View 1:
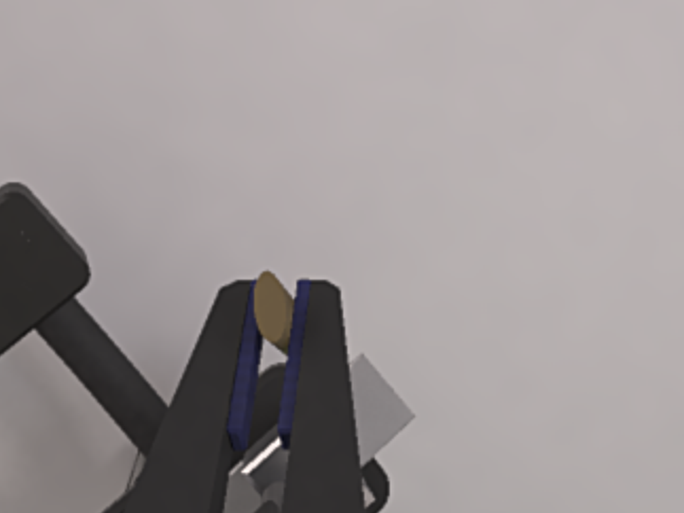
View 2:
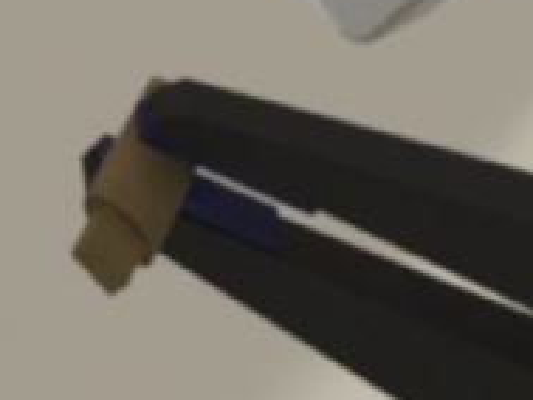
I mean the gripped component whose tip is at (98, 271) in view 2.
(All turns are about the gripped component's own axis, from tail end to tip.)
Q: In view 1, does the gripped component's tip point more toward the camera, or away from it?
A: Away
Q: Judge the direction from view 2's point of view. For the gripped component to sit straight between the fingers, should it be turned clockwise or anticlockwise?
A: Anticlockwise
